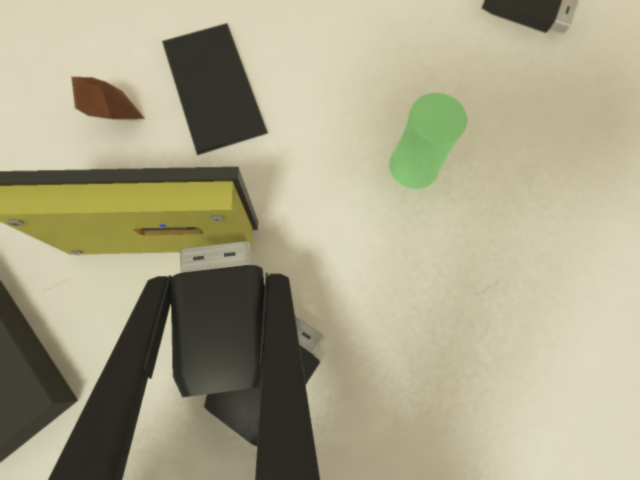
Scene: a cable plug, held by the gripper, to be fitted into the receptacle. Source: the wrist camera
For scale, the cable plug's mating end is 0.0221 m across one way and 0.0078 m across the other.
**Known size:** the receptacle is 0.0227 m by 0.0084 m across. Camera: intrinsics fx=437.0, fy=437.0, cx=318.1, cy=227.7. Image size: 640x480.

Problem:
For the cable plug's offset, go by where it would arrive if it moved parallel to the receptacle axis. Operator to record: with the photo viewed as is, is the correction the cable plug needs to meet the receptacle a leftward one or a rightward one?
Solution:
Leftward
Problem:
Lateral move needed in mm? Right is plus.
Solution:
-15.4 mm
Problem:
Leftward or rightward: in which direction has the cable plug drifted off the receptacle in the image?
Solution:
Rightward
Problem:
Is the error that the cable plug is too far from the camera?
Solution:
No
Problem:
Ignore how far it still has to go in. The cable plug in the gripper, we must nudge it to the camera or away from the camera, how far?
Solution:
Away from the camera, 11.6 mm.
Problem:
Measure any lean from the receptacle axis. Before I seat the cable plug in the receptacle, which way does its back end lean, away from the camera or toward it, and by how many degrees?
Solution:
Toward the camera, by 2 degrees.
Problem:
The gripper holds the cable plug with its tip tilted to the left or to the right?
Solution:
The tip is tilted to the left.
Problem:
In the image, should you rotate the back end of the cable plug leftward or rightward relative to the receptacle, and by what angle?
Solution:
Leftward, 5°
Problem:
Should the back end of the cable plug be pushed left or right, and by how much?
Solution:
Left, 5°
